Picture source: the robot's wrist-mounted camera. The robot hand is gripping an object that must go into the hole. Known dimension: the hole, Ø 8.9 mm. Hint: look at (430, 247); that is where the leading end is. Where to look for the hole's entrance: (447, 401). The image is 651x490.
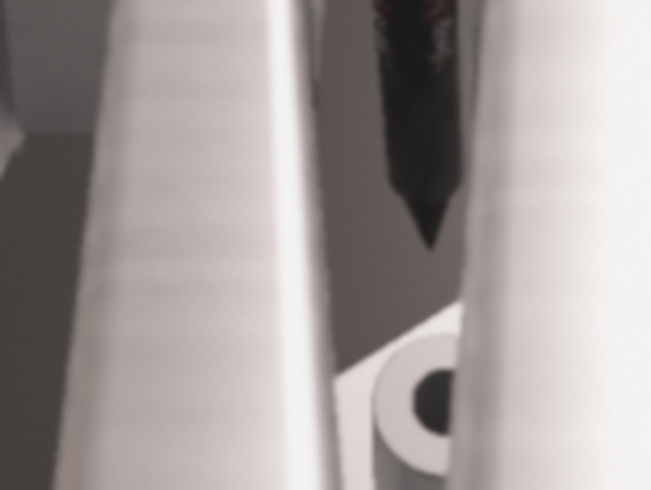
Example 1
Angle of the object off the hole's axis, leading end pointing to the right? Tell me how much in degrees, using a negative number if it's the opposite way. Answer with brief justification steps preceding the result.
Leading end at (430, 247)
30 mm back along its center line: (420, 77)
If it were straight, that would be at (434, 77)
The difference has a component of 14.3 px to the left
At about 9.67 px/mm, that's 14.3 / 9.67 = 1.5 mm
Its top leans asin(1.5 / 30) = 3° that way, so its leading end points to the right
So: 3

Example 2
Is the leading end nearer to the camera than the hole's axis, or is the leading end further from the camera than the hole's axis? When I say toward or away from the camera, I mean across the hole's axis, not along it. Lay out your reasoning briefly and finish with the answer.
Leading end at (430, 247), hole at (447, 401)
Gap along the axis ≈ 20.5 mm
Pushed straight in, it lands at (427, 346)
Its miss has a component of 54.4 px further from the camera
Scale that way ≈ 7.87 px/mm
Offset = 54.4 / 7.87 = 6.9 mm
So: further
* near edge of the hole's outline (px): (446, 438)
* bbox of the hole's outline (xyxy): [410, 366, 485, 438]
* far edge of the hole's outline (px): (448, 366)
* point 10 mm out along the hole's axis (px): (449, 355)
